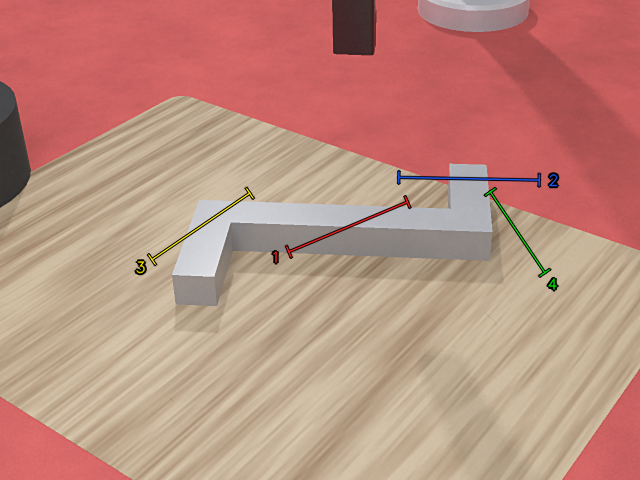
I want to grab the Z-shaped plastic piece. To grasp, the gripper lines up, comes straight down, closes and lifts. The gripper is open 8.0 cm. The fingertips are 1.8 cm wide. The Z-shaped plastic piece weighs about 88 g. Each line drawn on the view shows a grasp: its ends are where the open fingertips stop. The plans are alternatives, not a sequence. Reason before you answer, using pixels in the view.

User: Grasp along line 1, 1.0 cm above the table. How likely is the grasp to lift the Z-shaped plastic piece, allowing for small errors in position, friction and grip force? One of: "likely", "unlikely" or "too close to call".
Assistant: Open fingertips: (288, 251) and (407, 202)
Way in: clear.
The fingers overlap it by 0.8 cm from their tips.
Width at the pads: 5.0 cm
Once gripped, the pads press on it head-on.
Weight: about 88 g
Center of mass: (341, 229), 0.1 cm horizontally from the middle of where it's gripped
The pads can hold that.
Answer: likely

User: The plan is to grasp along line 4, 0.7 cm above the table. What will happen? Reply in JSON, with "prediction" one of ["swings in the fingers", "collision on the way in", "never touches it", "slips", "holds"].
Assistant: Open fingertips: (490, 191) and (544, 272)
Way in: a finger hits the Z-shaped plastic piece at (487, 175).
Answer: {"prediction": "collision on the way in"}

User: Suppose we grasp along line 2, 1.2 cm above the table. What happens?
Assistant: Open fingertips: (398, 177) and (539, 180)
Way in: clear.
The fingers overlap it by 0.7 cm from their tips.
Width at the pads: 2.0 cm
Once gripped, the pads press on it head-on.
Weight: about 88 g
Center of mass: (341, 229), 8.7 cm horizontally from the middle of where it's gripped
The pads can hold that.
Answer: It's held firmly, and lifts cleanly.
